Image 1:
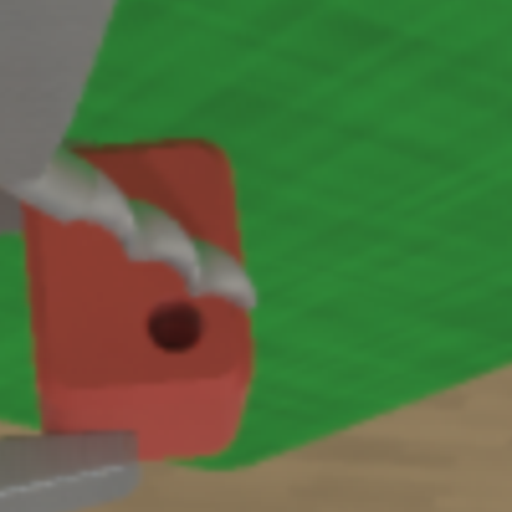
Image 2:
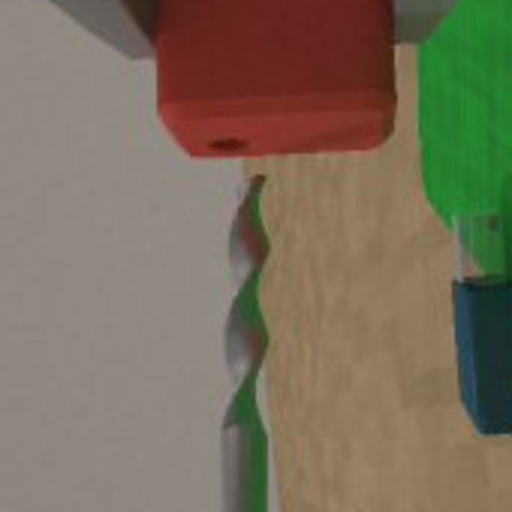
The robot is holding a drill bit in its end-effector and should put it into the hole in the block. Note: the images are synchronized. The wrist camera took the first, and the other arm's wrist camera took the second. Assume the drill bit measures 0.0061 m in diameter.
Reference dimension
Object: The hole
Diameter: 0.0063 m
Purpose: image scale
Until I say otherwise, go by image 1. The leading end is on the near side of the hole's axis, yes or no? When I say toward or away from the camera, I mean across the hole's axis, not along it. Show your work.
Image 1: leading end at [235, 290], hole at [175, 324]
Image 2: leading end at [250, 184], hole at [231, 145]
Let g be the gap along the axis, d the offset away from image 1's camera, and s the offset to the right in image 1
s ≈ 6.0 mm
In image 1 it looks 4.5 mm out along the axis: 0.3 g + 0.95 d - 0.04 s = 4.5
In image 2 it looks 5.8 mm out along the axis: 0.97 g + 0.04 d + 0.26 s = 5.8
Solving: g = 4.2 mm, d = 3.7 mm
So: no
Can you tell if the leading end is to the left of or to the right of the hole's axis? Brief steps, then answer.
Leading end at [235, 290], hole at [175, 324]
Gap along the axis ≈ 4.3 mm
Pushed straight in, it lands at [233, 302]
Its miss has a component of 53.4 px right
Scale that way ≈ 8.91 px/mm
Offset = 53.4 / 8.91 = 6.0 mm
So: right
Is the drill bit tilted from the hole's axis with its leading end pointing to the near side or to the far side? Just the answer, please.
far side
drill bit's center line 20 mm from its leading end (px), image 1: [159, 244]
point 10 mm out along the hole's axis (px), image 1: [178, 296]
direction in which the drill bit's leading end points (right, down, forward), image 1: [0.51, 0.23, 0.83]
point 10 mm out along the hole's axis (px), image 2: [233, 214]
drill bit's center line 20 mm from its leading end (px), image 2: [247, 298]
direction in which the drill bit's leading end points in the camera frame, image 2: [-0.01, -0.75, 0.66]
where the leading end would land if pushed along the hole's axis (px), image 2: [249, 156]
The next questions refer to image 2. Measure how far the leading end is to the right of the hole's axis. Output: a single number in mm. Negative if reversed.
+2.6
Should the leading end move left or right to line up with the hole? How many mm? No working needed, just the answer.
2.6 mm left
